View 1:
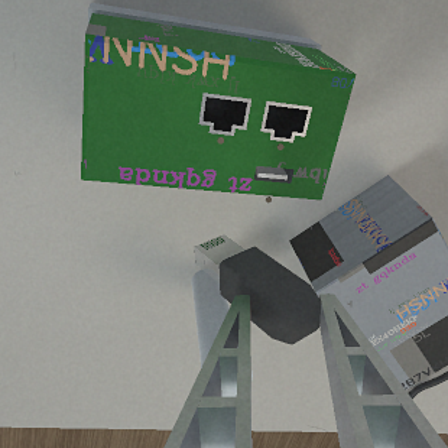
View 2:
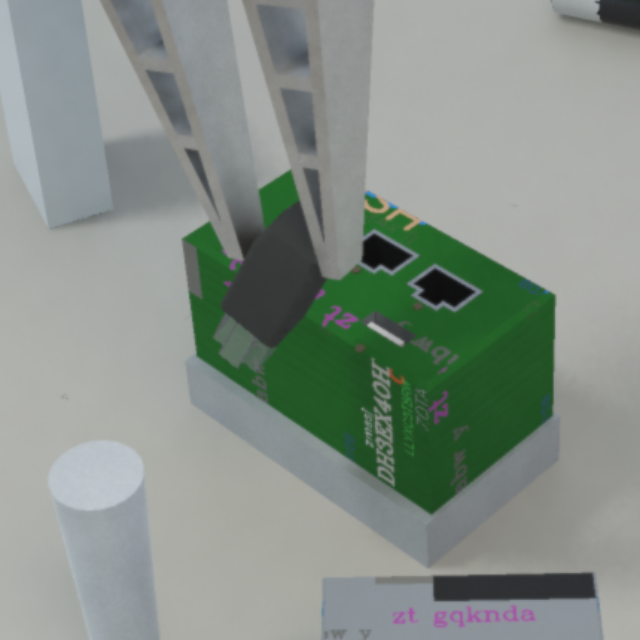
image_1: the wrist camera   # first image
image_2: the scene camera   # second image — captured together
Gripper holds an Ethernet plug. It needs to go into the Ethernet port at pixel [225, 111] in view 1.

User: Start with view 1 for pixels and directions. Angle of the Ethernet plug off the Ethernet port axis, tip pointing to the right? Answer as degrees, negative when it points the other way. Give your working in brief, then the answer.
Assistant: Tip at (209, 248)
30 mm back along its center line: (269, 294)
If it were straight, that would be at (224, 304)
The difference has a component of 45.7 px to the right
At about 3.55 px/mm, that's 45.7 / 3.55 = 12.9 mm
Its back end leans asin(12.9 / 30) = 25° that way, so its tip points to the left
Final answer: -25
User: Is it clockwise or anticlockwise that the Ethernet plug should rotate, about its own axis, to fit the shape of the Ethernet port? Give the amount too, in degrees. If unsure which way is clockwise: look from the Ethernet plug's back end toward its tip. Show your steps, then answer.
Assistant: Across its tip, its midline runs from (194, 254) to (223, 242)
Matched to the Ethernet port, that would run from (194, 251) to (223, 245)
So it's rolled about 11° anticlockwise
Final answer: Clockwise, 11°
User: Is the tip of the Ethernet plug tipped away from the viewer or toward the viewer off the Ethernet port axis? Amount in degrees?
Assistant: Toward, 10°
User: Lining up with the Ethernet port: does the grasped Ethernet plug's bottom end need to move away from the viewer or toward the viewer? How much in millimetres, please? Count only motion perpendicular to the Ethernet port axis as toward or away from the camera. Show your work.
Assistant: View 1: tip at (209, 248), Ethernet port at (225, 111)
View 2: tip at (242, 345), Ethernet port at (382, 252)
Let g be the gap along the axis, d the offset away from view 1's camera, and s the offset to the right in view 1
s ≈ -18.4 mm
In view 1 it looks 35.2 mm out along the axis: 0.33 g + 0.93 d + 0.17 s = 35.2
In view 2 it looks -18.2 mm out along the axis: 0.77 g - 0.6 d - 0.2 s = -18.2
Solving: g = 2.9 mm, d = 40.2 mm
Final answer: Toward, 40.2 mm
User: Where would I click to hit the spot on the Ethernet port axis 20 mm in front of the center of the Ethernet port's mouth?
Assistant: (237, 135)
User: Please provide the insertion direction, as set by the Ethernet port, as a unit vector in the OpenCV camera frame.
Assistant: [-0.19, -0.51, 0.84]
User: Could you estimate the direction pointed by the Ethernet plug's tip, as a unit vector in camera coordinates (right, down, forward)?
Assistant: [-0.61, -0.44, 0.66]
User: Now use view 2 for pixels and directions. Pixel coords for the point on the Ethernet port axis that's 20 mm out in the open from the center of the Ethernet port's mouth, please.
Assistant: (379, 180)
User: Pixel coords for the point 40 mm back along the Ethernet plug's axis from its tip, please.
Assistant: (299, 245)
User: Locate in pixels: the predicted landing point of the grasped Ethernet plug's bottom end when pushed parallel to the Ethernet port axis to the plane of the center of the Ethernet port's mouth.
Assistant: (243, 355)
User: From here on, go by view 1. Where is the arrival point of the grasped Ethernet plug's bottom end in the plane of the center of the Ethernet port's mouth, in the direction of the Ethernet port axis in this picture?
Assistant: (208, 244)
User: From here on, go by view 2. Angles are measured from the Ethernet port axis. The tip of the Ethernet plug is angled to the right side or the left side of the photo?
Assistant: It is angled to the left side.
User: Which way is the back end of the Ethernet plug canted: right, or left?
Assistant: It's canted right.
